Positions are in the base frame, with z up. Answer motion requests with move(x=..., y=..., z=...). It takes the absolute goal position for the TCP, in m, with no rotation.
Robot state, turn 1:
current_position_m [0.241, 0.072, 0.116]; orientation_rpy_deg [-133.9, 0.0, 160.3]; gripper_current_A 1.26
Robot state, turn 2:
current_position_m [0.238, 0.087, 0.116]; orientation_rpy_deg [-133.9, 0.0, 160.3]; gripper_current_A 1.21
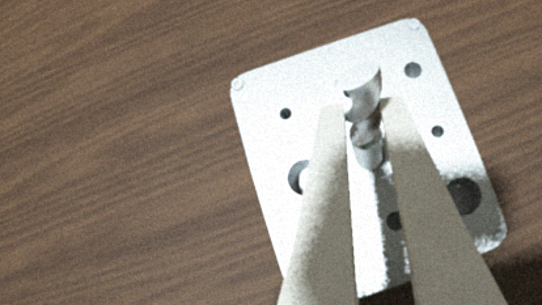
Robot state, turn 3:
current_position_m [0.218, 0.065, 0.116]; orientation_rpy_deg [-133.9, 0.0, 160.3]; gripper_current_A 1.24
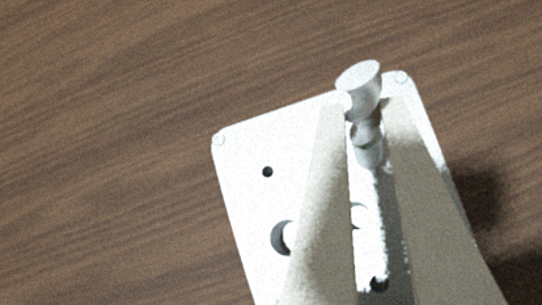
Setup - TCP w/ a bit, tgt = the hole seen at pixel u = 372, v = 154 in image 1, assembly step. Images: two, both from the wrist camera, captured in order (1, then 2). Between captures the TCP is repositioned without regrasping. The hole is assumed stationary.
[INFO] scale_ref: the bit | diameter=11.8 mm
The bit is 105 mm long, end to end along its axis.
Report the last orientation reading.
[-133.9, 0.0, 160.3]

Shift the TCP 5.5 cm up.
move(x=0.218, y=0.065, z=0.171)

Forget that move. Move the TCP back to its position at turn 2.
move(x=0.238, y=0.087, z=0.116)
